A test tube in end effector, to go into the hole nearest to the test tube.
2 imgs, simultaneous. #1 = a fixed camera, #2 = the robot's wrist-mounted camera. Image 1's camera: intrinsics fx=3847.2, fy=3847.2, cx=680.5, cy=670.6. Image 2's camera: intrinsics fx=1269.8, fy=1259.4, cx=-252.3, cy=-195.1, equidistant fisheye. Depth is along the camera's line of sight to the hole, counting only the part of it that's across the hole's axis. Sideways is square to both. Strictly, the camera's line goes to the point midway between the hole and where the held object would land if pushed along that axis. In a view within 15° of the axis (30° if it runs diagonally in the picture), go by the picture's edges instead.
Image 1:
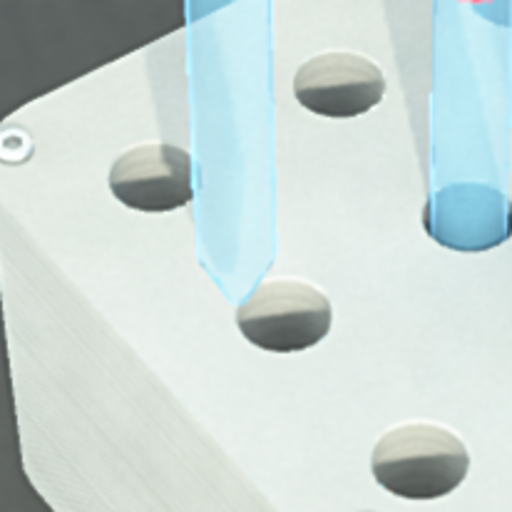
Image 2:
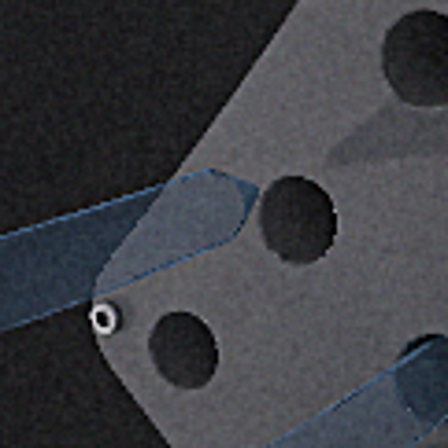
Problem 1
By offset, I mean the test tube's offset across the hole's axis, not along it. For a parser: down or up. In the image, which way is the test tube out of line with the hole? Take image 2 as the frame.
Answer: up

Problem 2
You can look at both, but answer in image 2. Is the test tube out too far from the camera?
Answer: Yes
